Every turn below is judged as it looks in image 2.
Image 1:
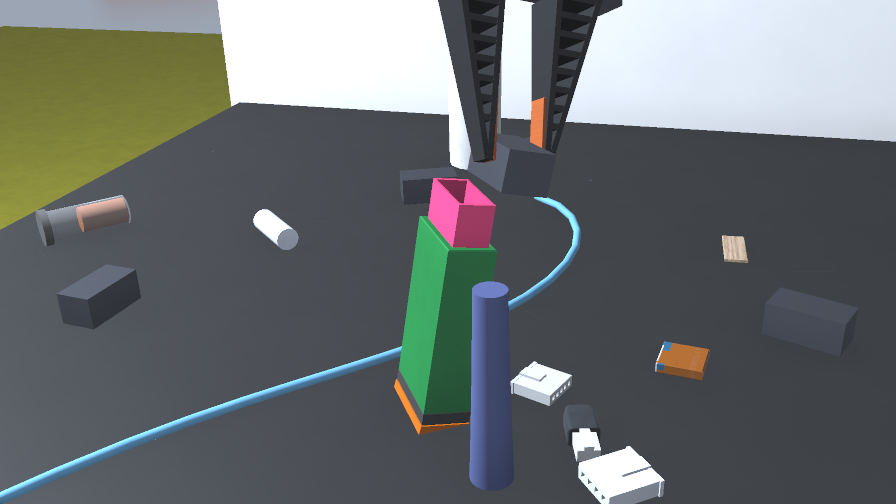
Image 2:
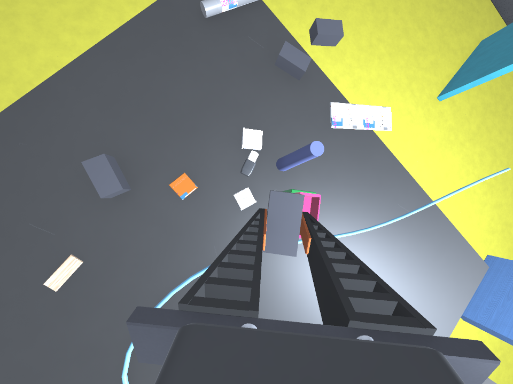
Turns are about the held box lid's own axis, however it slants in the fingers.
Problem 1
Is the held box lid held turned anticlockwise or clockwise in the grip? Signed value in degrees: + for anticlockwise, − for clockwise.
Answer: -3
